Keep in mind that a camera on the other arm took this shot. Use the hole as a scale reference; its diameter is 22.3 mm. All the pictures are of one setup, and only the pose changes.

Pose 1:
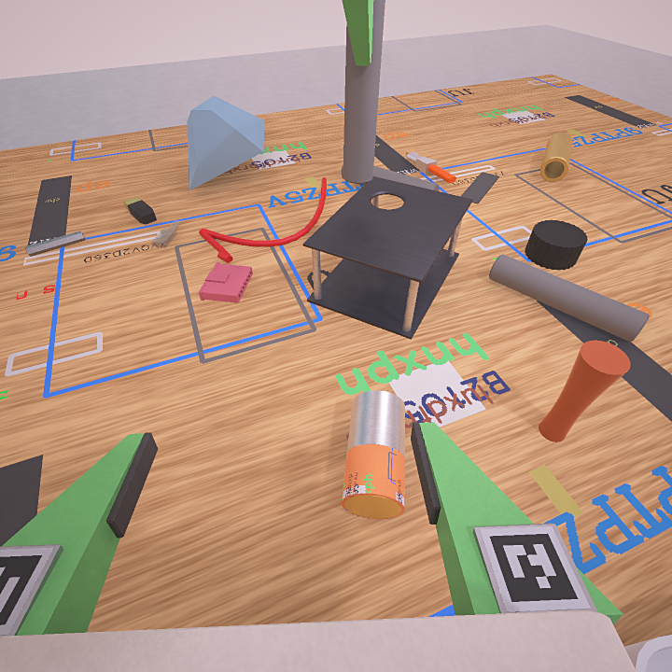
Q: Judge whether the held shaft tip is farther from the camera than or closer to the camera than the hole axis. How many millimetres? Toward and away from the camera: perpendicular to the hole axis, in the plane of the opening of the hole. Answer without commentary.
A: Closer, 12 mm

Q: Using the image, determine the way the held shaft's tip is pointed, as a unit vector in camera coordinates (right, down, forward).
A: [-0.01, 0.76, 0.65]

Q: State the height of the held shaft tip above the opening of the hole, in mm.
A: 19 mm

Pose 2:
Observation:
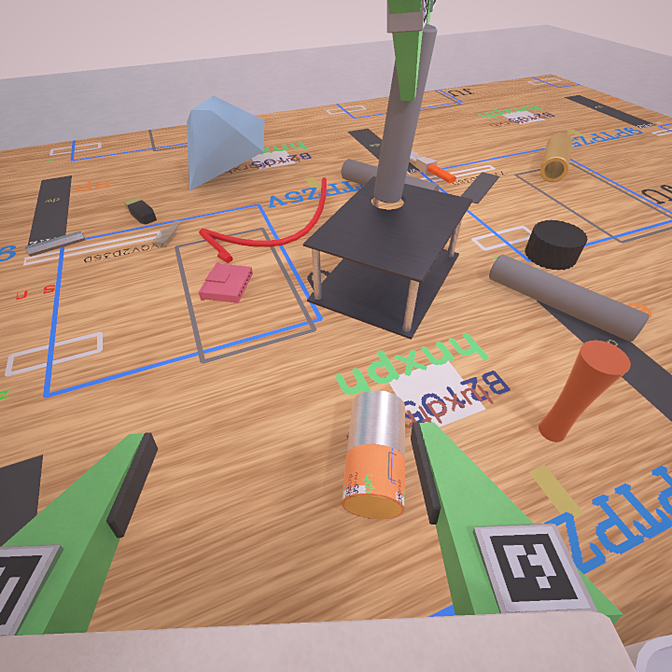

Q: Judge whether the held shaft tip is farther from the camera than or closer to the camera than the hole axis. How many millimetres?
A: Closer, 2 mm

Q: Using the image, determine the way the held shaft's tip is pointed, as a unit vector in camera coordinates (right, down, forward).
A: [-0.09, 0.69, 0.72]

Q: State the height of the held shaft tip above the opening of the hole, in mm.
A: 3 mm

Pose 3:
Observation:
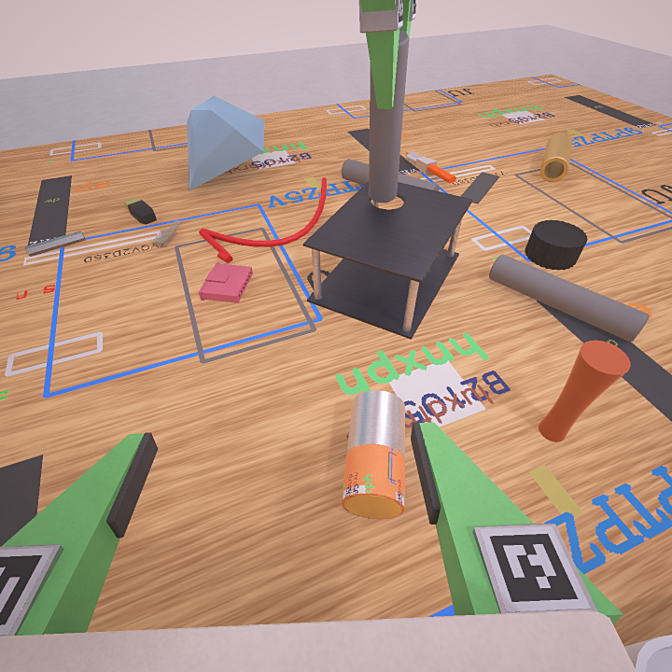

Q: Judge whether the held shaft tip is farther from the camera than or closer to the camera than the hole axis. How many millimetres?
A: Farther, 1 mm

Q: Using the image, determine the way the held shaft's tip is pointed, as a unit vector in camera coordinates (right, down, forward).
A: [0.06, 0.54, 0.84]

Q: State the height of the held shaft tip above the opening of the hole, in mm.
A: 3 mm

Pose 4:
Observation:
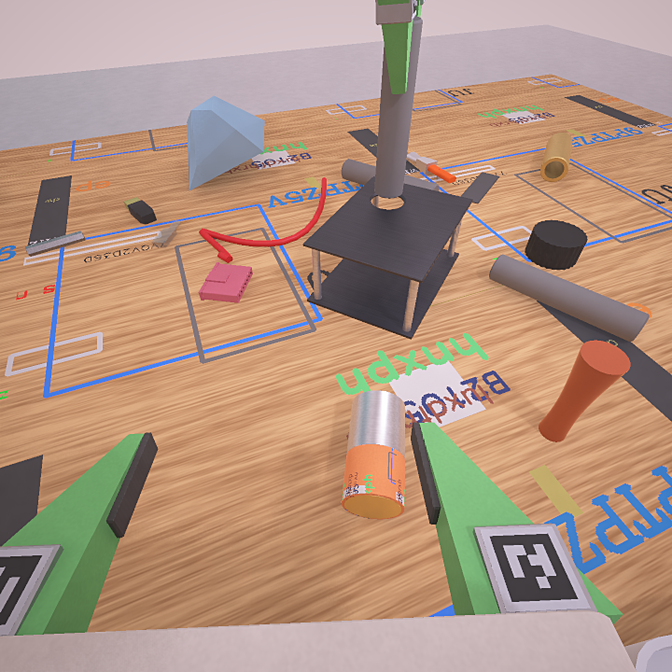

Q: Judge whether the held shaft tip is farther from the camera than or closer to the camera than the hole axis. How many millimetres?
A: 0 mm

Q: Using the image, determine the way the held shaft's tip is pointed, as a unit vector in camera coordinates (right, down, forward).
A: [0.01, 0.69, 0.72]

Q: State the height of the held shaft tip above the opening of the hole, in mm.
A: 5 mm
